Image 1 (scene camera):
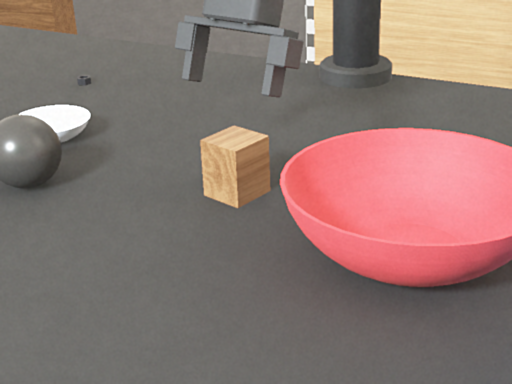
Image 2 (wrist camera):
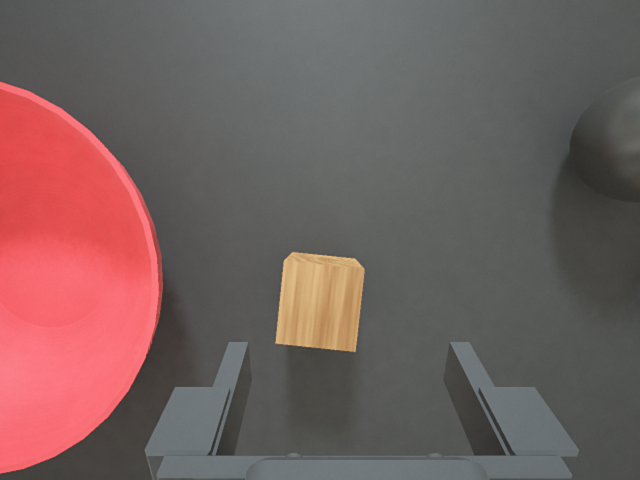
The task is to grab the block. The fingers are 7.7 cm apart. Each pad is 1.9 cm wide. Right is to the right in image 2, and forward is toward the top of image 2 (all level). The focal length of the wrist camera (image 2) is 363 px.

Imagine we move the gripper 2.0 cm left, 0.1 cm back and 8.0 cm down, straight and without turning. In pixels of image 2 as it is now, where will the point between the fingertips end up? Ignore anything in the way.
(306, 311)

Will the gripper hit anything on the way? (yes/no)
no
